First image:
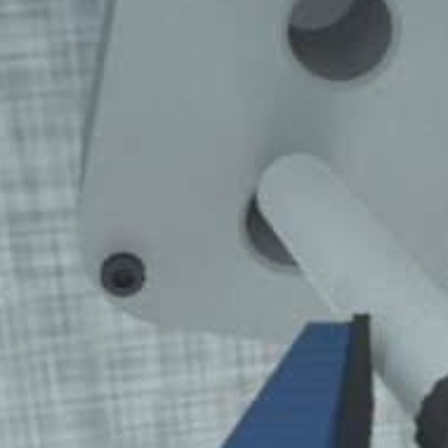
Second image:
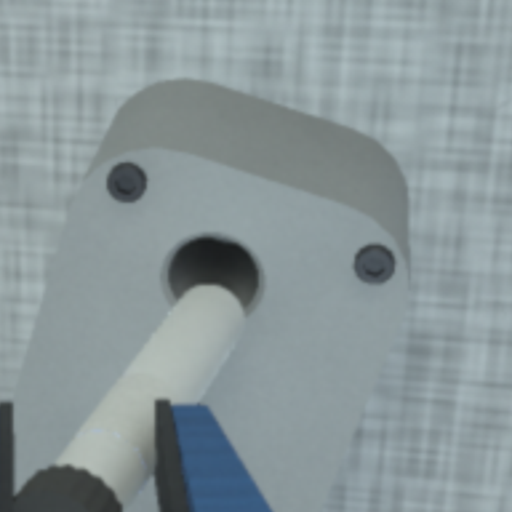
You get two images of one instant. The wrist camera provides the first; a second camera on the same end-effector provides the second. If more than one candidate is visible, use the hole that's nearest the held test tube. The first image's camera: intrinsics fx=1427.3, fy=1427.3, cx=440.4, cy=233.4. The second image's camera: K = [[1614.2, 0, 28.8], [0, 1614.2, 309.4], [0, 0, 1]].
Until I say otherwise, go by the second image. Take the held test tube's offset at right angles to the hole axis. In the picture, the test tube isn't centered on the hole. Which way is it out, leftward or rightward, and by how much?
Rightward, 1 mm
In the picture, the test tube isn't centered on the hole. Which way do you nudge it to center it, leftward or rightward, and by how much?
Leftward, 1 mm
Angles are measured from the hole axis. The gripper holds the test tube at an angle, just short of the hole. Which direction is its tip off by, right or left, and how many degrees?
Right, 10 degrees
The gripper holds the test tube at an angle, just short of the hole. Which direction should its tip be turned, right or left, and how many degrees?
Left, 10 degrees
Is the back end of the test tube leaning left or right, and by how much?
Left, 10°
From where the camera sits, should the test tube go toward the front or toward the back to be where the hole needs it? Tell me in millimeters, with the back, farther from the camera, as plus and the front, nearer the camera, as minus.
-4 mm
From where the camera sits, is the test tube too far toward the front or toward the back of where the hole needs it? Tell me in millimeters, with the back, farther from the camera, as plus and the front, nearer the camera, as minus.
+4 mm
